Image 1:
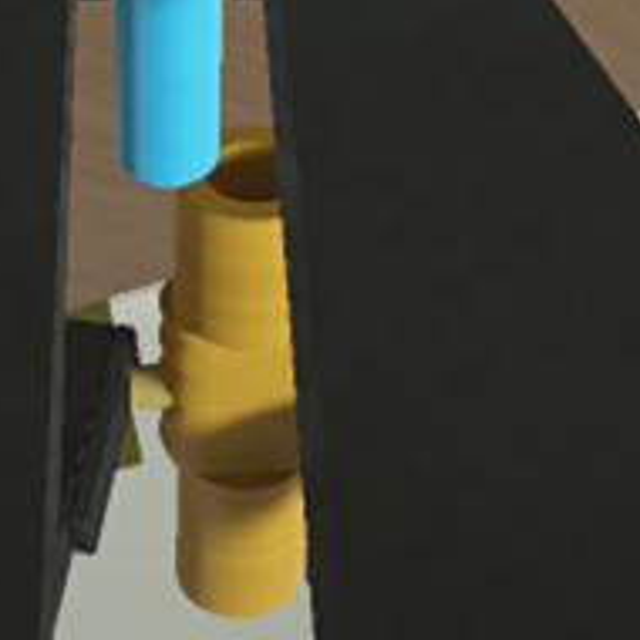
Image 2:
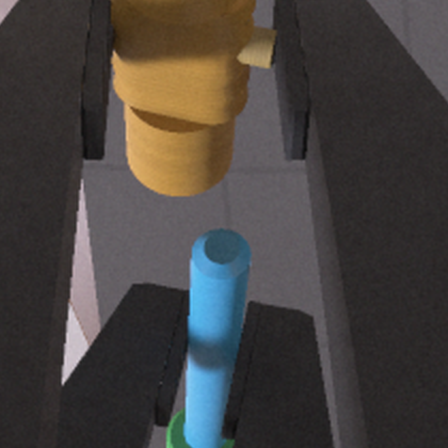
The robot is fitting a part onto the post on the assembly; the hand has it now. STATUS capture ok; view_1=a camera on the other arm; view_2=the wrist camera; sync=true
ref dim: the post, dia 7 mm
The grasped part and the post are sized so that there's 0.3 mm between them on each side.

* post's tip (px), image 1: [167, 168]
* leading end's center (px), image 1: [254, 171]
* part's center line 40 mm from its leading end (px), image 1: [242, 510]
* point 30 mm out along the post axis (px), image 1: [167, 449]
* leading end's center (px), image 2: [180, 153]
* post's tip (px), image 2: [221, 248]
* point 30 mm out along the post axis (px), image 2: [233, 98]
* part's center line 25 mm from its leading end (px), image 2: [181, 16]
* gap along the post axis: 7 mm
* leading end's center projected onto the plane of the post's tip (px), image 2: [179, 184]
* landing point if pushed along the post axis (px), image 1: [257, 100]
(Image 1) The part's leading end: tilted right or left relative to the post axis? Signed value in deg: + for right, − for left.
0
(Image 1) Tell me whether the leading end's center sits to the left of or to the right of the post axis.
right
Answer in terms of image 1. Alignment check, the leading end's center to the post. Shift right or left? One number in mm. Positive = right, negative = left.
-6
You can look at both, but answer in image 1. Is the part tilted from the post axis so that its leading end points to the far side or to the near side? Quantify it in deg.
far side, 1°
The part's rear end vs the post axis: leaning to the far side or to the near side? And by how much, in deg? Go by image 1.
near side, 1°
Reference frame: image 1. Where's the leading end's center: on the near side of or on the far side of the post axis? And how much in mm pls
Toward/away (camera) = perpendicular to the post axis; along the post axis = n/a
far side, 8 mm
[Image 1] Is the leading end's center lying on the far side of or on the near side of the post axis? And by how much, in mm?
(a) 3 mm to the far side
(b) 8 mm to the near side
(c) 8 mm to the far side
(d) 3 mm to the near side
c
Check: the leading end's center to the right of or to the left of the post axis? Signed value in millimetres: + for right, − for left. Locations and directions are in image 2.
-5
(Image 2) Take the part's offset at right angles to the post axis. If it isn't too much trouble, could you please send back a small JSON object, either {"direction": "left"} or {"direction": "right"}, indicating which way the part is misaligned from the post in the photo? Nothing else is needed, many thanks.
{"direction": "left"}
